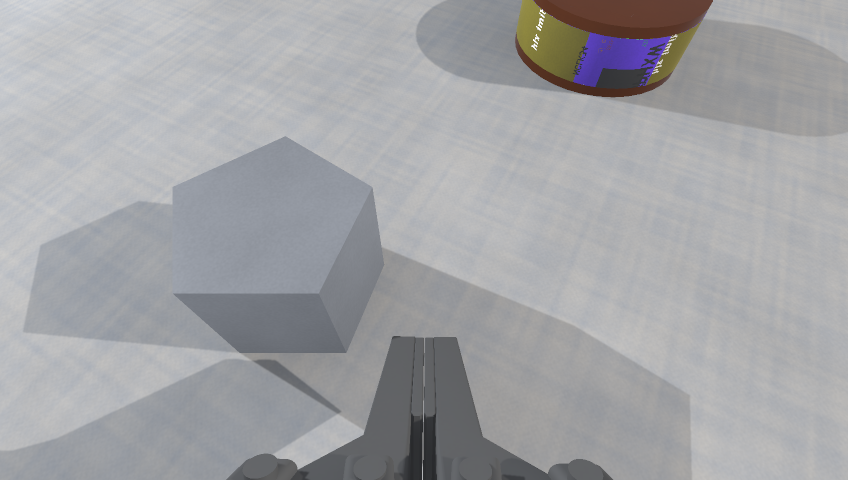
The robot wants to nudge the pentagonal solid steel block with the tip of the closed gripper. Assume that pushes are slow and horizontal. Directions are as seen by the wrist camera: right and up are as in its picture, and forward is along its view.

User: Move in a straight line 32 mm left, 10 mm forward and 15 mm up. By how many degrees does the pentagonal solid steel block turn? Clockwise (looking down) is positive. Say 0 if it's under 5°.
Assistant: 14

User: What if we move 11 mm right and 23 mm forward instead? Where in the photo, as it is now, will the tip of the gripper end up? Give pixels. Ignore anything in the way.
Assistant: [461, 348]

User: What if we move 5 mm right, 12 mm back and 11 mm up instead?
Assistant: [445, 340]

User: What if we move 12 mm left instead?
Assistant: [374, 372]

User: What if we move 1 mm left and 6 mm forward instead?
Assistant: [421, 365]

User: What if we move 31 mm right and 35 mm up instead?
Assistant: [549, 232]

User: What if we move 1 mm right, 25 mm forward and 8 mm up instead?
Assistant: [425, 319]
